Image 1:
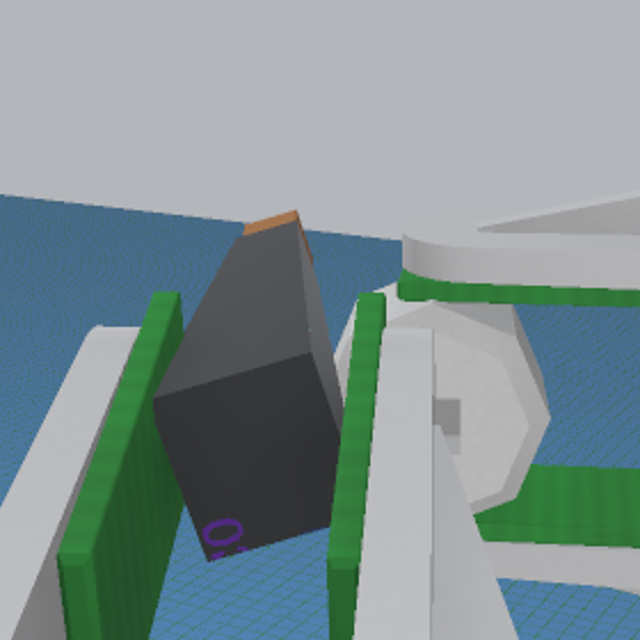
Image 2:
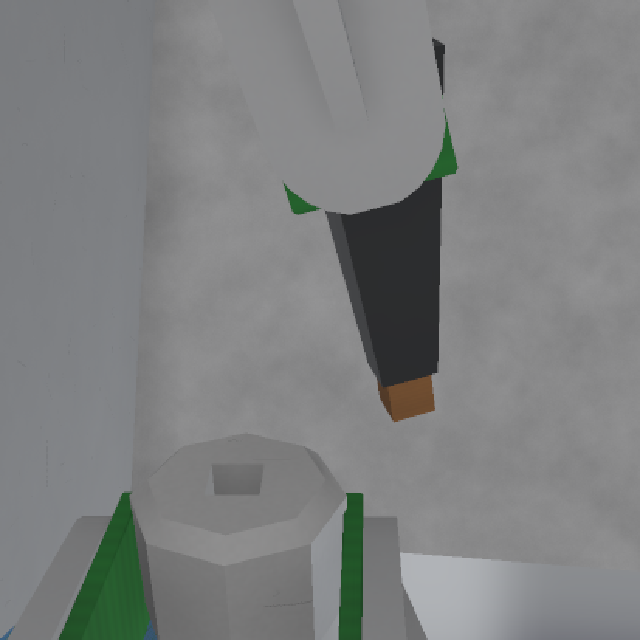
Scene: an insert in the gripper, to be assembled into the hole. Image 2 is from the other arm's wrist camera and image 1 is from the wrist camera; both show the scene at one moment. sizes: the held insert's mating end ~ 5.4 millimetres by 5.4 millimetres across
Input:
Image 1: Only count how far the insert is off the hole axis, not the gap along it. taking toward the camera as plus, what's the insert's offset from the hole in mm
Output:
+15.9 mm

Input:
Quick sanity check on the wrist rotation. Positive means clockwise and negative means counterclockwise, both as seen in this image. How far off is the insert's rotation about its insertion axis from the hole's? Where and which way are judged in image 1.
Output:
-16°

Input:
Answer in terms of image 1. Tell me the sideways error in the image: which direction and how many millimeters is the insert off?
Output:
Left, 19.0 mm

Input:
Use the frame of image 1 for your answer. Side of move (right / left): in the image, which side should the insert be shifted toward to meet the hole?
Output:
Right

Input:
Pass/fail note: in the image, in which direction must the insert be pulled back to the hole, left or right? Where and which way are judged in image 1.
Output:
Right

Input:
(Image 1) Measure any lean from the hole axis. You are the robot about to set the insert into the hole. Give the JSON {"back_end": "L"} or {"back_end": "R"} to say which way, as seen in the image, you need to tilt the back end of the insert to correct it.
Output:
{"back_end": "L"}

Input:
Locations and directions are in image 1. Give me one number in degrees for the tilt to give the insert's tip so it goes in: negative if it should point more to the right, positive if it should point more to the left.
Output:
-6°

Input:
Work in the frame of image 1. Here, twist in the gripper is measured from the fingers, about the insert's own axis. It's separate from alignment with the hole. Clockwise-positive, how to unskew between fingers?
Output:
+16°

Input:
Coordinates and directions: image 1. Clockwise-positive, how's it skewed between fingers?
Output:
-16°

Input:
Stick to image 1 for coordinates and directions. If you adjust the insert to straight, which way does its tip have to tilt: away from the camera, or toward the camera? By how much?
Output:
Away from the camera, 7 degrees
